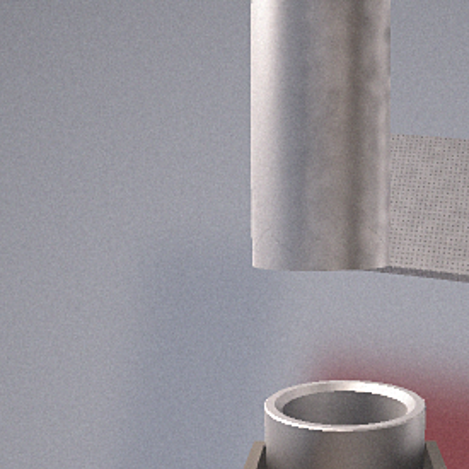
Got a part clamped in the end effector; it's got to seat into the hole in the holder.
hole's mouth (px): (345, 401)
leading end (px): (321, 263)
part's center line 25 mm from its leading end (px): (320, 150)
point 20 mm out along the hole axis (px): (345, 319)
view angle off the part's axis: 85 deg
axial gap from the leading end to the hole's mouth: 33.6 mm
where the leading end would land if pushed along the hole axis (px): (322, 409)
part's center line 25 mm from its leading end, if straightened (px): (320, 150)
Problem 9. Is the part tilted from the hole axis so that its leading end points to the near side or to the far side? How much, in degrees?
0 deg
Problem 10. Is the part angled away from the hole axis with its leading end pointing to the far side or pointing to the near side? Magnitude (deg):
0 deg
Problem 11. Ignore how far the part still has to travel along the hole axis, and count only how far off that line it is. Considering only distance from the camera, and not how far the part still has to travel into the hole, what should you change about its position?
Move it farther from the camera
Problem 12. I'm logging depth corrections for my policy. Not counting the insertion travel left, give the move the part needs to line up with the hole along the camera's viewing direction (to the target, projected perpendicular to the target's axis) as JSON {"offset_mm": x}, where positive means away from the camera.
{"offset_mm": 6.1}
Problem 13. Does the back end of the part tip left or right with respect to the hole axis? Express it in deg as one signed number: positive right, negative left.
0
